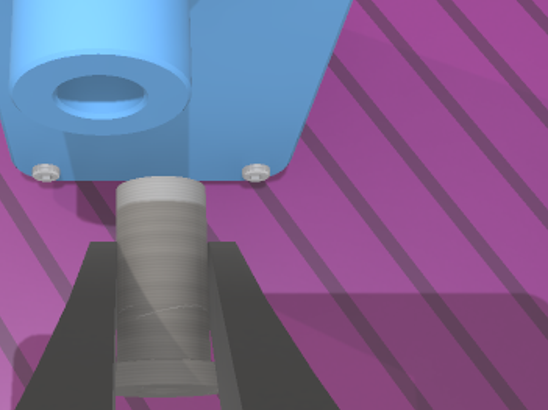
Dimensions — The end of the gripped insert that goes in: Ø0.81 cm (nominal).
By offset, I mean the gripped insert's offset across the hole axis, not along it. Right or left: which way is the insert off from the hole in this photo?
It's off to the right.
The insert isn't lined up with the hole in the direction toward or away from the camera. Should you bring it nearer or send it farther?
Farther
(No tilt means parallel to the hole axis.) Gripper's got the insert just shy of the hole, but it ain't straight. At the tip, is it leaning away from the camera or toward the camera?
Toward
